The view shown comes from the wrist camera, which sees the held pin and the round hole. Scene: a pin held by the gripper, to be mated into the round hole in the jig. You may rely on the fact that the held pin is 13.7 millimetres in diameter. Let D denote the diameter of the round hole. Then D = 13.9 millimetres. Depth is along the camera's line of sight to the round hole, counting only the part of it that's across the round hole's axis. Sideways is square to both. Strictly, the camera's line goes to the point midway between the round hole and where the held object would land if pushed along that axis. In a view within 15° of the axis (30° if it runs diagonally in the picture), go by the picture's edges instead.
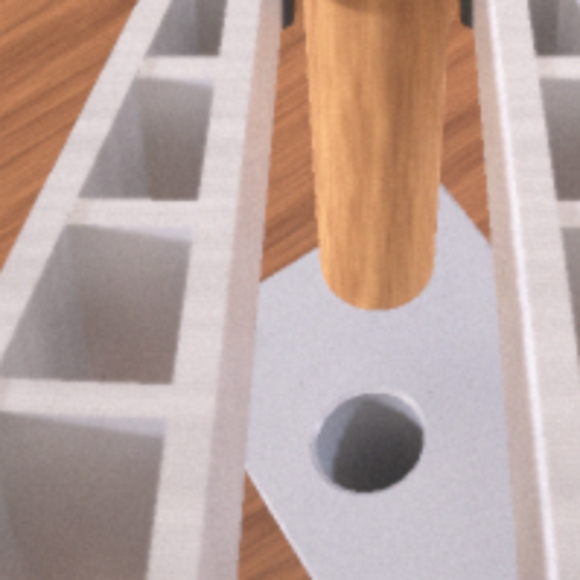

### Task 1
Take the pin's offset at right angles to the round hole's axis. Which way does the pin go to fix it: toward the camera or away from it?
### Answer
Toward the camera, 11.6 mm.
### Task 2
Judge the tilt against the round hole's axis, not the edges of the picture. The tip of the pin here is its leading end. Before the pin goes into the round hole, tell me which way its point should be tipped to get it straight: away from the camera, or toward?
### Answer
Toward
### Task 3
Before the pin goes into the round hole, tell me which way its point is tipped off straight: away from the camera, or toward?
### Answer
Away
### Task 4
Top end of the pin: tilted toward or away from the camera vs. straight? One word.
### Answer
toward
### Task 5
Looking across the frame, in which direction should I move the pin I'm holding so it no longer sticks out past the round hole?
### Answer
To the left.
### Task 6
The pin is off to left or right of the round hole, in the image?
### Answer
Right
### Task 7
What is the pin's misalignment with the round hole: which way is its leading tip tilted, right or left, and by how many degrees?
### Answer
Left, 11 degrees
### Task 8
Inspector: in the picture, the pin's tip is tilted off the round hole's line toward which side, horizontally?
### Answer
Left
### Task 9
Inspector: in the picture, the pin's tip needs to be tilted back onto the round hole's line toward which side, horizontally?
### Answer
Right
